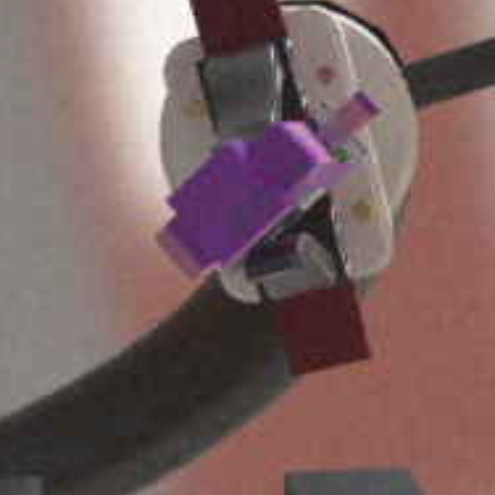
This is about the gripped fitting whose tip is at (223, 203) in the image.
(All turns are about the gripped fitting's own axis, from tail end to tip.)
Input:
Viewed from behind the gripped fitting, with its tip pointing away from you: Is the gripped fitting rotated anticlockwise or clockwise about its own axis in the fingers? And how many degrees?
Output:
clockwise, 29°

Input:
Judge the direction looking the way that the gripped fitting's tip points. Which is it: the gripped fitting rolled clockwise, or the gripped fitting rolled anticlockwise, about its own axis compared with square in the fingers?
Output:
clockwise

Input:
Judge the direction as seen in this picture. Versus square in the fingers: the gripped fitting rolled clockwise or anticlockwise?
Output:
anticlockwise

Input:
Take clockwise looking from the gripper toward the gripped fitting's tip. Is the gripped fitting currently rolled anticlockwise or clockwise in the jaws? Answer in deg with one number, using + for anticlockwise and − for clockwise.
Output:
-29
